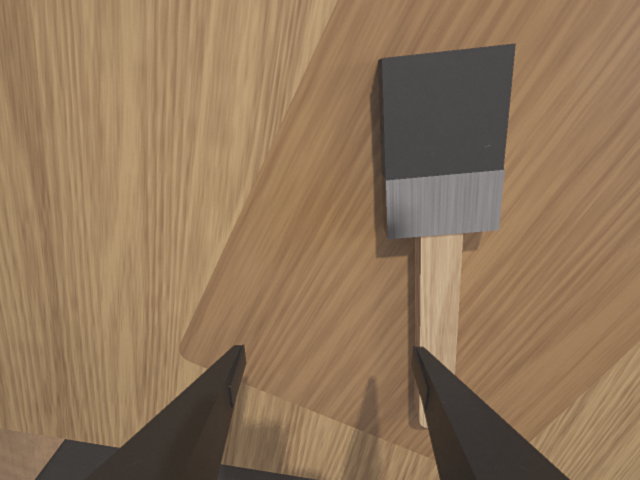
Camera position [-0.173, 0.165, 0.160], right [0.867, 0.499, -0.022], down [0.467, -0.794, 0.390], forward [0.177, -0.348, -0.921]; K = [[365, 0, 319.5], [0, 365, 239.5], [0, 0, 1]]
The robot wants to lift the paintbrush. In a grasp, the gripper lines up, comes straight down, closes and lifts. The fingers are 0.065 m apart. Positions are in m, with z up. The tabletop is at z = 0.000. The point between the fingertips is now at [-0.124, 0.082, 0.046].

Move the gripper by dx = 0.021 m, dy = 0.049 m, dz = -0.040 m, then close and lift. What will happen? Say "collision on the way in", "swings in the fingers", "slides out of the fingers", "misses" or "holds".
holds

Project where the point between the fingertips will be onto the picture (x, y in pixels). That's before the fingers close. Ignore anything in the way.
[422, 238]

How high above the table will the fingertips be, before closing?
0.005 m
